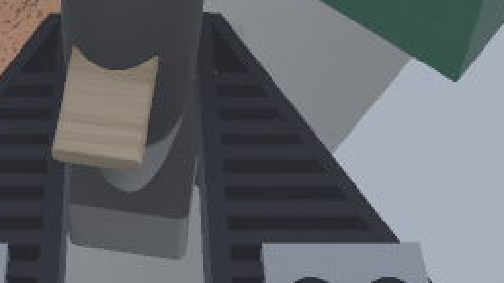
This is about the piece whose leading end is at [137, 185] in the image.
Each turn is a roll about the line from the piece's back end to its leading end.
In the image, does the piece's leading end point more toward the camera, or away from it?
Away
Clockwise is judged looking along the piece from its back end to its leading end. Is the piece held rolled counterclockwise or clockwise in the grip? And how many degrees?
Clockwise, 9°
